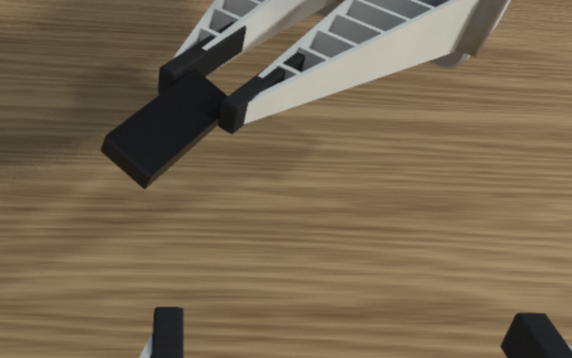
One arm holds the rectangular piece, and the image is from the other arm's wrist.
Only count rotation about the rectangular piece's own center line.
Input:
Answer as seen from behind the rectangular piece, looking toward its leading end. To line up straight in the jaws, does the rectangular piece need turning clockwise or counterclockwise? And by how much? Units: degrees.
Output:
clockwise, 17°
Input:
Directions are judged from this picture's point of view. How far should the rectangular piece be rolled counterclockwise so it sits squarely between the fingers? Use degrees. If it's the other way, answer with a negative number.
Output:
17
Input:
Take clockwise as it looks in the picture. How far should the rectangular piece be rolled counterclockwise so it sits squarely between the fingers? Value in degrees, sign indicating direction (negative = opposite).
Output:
17
